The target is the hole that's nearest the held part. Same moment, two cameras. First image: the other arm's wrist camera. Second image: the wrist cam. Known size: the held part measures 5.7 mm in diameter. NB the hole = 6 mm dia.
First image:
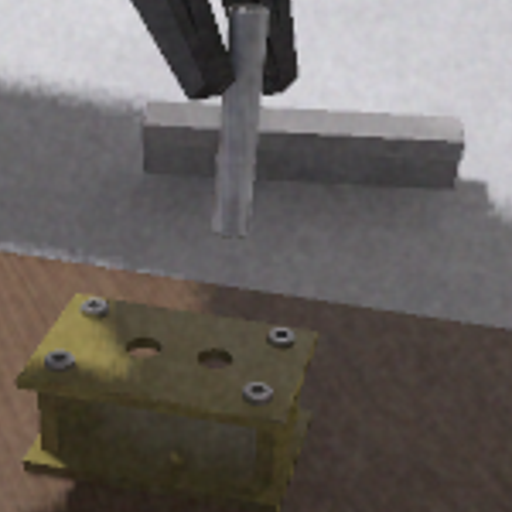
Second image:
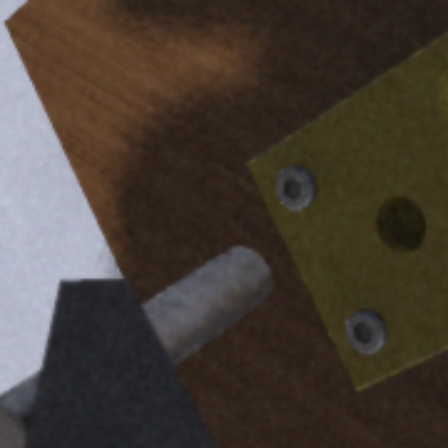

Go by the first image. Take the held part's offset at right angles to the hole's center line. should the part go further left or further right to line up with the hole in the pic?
further left

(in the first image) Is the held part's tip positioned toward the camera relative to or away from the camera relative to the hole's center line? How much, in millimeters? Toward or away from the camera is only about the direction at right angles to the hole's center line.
1 mm toward

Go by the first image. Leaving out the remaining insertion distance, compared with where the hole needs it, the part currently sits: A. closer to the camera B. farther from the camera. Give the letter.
A

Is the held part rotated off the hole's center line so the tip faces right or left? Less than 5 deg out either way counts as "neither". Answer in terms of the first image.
neither

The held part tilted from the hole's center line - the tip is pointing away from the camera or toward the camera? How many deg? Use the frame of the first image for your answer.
9 deg toward
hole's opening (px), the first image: [214, 358]
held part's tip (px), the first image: [229, 232]
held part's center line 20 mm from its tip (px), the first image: [241, 102]
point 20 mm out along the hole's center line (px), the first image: [217, 251]
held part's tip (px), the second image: [247, 274]
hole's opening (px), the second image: [401, 224]
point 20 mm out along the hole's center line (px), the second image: [293, 264]
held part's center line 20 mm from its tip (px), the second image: [114, 365]
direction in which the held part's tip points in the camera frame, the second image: [0.59, -0.32, 0.74]
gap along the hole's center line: 24 mm
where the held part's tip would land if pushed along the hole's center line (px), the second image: [381, 225]
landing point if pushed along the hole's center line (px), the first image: [226, 363]
